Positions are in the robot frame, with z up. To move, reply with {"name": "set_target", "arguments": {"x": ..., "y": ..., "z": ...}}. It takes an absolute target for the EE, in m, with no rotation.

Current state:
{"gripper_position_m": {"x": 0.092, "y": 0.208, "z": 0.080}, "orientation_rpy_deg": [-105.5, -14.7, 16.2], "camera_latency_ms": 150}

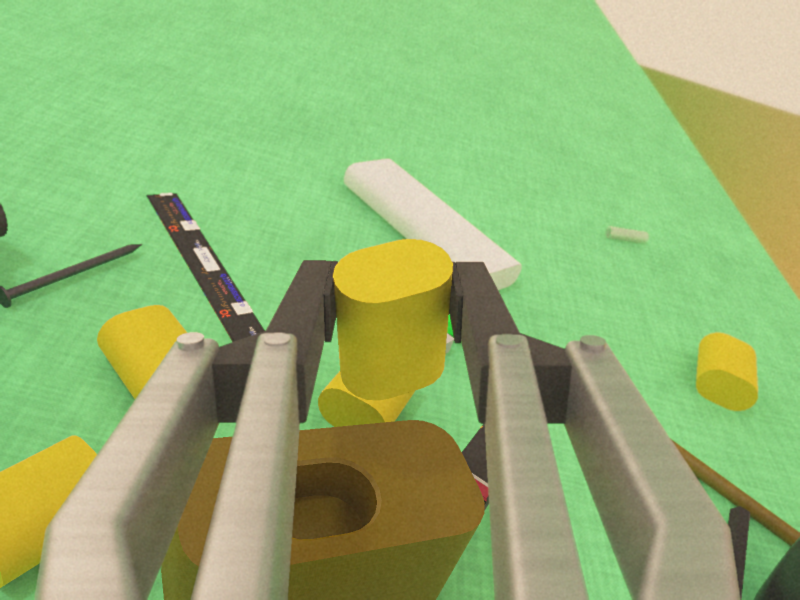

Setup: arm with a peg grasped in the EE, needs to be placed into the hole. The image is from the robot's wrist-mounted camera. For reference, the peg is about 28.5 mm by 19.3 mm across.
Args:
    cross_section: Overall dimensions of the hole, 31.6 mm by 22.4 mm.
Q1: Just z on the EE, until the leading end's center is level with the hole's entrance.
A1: {"name": "set_target", "arguments": {"x": 0.092, "y": 0.208, "z": 0.050}}
